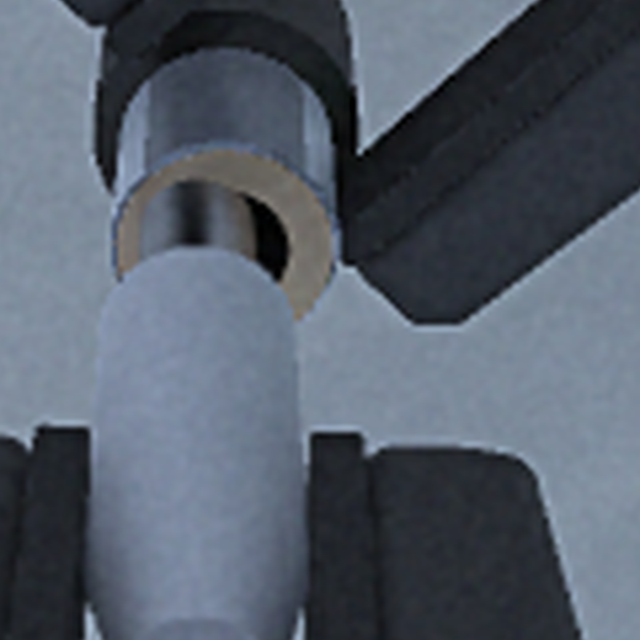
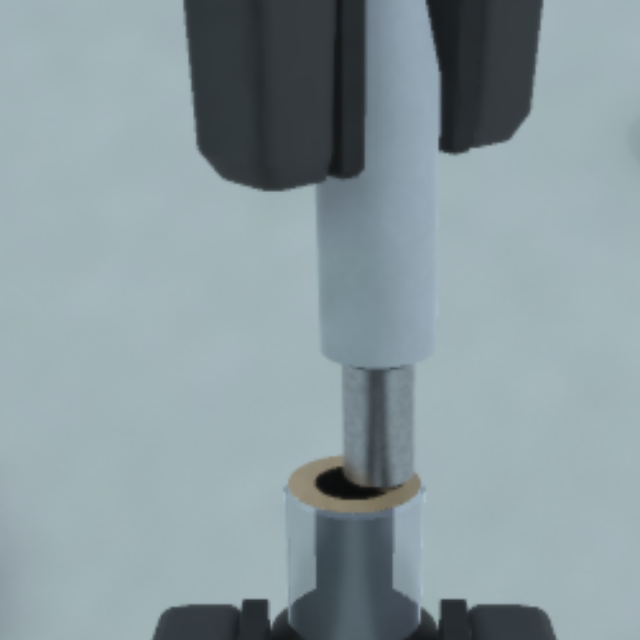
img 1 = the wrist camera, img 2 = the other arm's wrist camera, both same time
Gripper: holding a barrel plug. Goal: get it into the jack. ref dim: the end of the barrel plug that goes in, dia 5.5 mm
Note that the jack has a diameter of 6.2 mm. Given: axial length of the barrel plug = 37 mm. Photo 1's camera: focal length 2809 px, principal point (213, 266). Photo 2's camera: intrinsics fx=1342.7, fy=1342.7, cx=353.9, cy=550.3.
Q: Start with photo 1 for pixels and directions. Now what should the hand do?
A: Move the barrel plug 1 mm right and 1 mm farther from the camera. Then slide it straight in.
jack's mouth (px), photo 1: (224, 249)
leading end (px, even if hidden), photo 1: (197, 224)
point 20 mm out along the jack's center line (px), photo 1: (222, 462)
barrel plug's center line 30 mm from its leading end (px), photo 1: (197, 572)
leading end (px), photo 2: (379, 481)
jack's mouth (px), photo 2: (354, 482)
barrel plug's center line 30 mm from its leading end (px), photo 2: (375, 78)
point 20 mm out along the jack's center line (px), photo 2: (354, 228)
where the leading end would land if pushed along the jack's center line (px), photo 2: (379, 483)
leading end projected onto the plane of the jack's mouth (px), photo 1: (197, 222)
